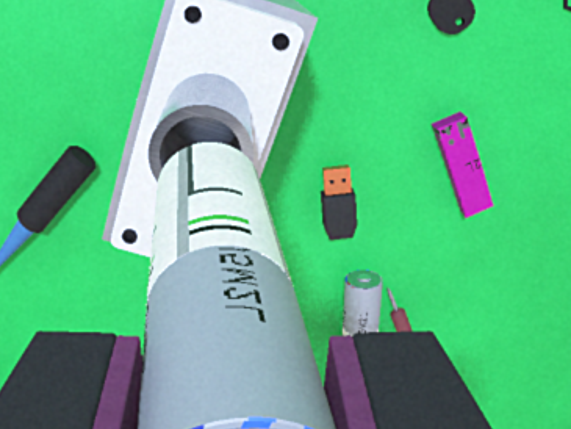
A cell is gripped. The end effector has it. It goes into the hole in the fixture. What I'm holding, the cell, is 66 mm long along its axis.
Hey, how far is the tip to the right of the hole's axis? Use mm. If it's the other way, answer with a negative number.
2.5
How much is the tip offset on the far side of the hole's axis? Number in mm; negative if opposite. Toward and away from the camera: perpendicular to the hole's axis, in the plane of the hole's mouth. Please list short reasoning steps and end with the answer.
Tip at [208, 190], hole at [200, 156]
Gap along the axis ≈ 30.8 mm
Pushed straight in, it lands at [214, 137]
Its miss has a component of 20.0 px to the near side
Scale that way ≈ 4.19 px/mm
Offset = 20.0 / 4.19 = 4.8 mm
Final answer: -4.8
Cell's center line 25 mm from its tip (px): [216, 261]
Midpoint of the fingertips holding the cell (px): [234, 374]
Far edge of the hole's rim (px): [195, 193]
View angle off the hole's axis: 20 degrees
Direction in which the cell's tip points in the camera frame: [-0.08, -0.48, 0.87]
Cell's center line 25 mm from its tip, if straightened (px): [201, 260]
